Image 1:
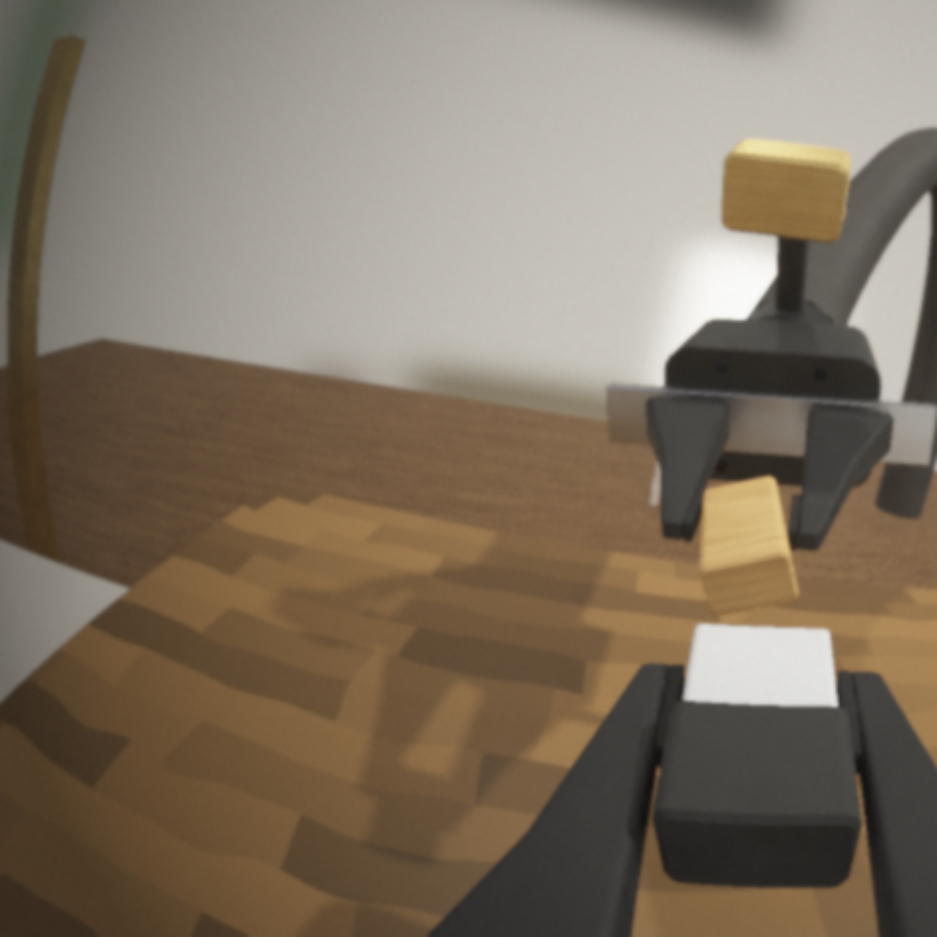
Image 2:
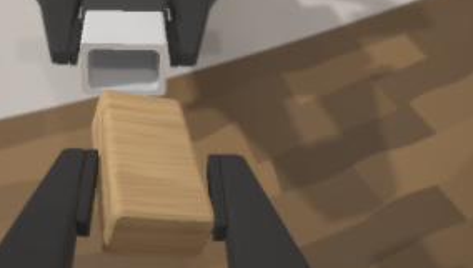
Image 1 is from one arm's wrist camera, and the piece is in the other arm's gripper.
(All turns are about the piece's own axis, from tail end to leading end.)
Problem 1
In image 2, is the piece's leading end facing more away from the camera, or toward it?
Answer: Away

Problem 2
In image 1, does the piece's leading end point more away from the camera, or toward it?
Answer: Toward

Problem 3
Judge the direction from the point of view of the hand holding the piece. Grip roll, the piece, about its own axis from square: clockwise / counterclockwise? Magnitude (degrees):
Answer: 14° clockwise

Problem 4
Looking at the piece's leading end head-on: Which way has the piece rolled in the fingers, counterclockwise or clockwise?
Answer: Counterclockwise
